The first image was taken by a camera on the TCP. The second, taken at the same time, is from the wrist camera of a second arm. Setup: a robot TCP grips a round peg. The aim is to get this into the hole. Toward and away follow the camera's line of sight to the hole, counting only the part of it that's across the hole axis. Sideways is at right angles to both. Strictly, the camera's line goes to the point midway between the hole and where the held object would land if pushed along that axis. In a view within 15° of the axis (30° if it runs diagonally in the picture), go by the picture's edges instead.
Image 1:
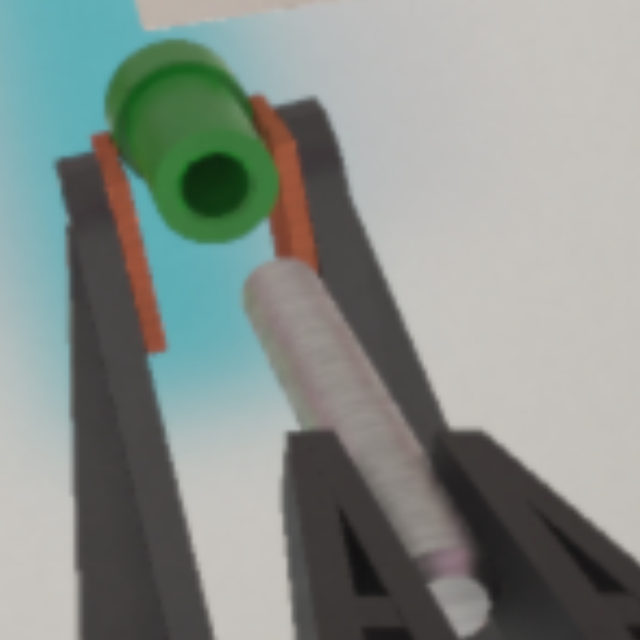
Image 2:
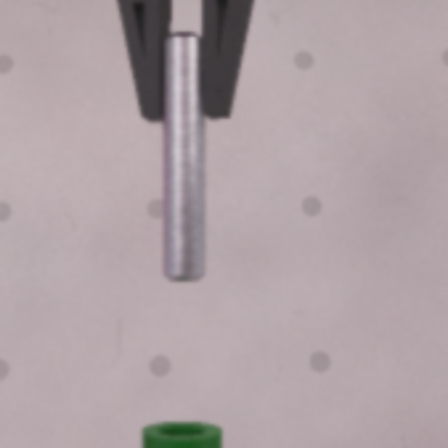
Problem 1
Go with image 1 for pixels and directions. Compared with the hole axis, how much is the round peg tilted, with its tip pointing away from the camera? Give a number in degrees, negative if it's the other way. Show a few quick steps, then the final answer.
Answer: If it were straight, the round peg would be seen about 32° from end-on
It's seen about 32° from end-on
Its rear end leans 32 - 32 = 0°
Answer: 0
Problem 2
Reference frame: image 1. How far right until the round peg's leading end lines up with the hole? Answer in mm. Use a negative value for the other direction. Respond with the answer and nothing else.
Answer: -0.7
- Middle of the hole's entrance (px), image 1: (216, 187)
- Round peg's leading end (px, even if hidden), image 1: (277, 288)
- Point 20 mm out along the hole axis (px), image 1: (265, 280)
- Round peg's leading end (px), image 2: (184, 281)
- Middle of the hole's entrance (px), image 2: (182, 429)
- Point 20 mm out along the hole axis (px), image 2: (181, 305)
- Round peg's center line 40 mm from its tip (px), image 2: (183, 40)
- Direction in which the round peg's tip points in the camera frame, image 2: [0.00, 1.00, -0.03]
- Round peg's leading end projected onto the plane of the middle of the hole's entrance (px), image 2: (184, 428)
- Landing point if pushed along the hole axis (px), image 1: (217, 176)
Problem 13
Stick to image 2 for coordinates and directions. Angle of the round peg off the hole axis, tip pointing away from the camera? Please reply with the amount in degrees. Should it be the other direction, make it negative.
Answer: 0
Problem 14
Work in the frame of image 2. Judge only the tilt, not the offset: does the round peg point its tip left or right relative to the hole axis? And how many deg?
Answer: 0°
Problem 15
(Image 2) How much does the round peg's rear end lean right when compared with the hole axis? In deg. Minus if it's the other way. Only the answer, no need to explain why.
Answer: 0
